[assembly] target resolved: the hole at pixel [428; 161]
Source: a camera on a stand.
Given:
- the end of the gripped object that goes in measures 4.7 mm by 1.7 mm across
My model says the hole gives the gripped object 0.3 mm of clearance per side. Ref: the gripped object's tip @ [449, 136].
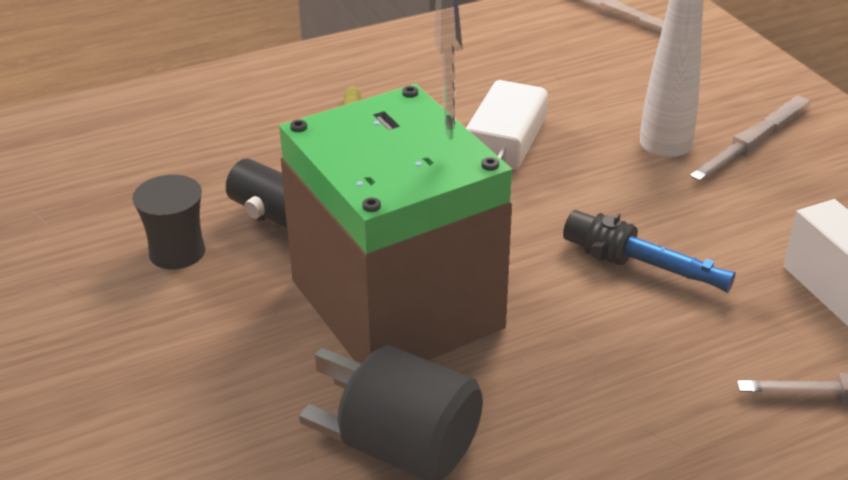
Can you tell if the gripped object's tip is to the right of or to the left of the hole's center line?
Right
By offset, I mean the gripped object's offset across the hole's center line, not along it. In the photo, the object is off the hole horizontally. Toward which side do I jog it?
The left side
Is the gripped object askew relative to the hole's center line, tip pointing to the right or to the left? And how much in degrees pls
1 deg right
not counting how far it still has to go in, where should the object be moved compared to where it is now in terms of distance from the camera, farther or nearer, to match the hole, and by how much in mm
nearer, 4.4 mm
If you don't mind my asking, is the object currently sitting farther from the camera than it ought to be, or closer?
farther
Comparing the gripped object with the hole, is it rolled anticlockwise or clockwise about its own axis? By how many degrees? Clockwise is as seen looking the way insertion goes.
Hard to tell from this view: somewhere between 20 deg clockwise and 11 deg anticlockwise. I'd look again from closer, or from another side.
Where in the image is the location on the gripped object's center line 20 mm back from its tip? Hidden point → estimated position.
[448, 87]
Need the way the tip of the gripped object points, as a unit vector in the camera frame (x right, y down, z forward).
[0.03, 0.78, 0.63]
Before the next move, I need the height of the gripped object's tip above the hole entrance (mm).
7.3
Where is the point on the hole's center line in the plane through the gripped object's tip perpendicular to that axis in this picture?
[428, 143]
